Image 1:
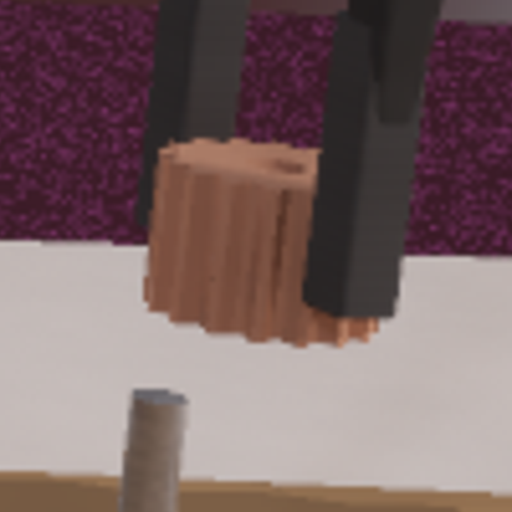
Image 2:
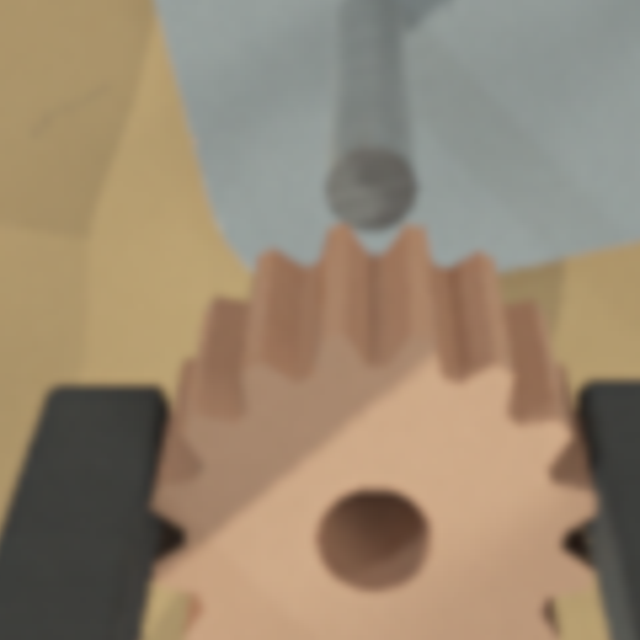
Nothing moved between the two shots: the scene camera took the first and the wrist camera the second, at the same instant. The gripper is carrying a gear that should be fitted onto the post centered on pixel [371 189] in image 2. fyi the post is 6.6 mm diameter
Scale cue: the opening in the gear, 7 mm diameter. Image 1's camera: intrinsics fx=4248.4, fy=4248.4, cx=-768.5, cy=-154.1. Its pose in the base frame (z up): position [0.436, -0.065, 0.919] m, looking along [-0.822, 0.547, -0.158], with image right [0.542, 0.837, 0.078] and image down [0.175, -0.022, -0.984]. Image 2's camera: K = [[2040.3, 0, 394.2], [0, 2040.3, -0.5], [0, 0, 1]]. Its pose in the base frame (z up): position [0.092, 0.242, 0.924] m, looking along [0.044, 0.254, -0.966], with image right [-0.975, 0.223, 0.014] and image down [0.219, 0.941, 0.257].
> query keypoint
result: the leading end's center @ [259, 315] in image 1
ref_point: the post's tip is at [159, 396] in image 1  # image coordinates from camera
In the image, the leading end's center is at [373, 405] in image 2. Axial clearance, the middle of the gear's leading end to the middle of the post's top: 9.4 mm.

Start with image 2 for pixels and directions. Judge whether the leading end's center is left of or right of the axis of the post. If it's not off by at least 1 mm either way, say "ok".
ok

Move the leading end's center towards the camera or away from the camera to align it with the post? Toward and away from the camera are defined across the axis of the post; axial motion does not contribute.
Towards
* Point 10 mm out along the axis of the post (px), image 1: [169, 312]
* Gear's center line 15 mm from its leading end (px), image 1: [274, 189]
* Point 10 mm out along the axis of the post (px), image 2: [371, 241]
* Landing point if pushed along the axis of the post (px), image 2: [372, 347]
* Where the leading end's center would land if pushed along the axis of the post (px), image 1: [249, 393]

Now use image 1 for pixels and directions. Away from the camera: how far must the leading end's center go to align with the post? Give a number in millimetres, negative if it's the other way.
-7.0

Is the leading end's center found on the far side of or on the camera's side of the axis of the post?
Far side
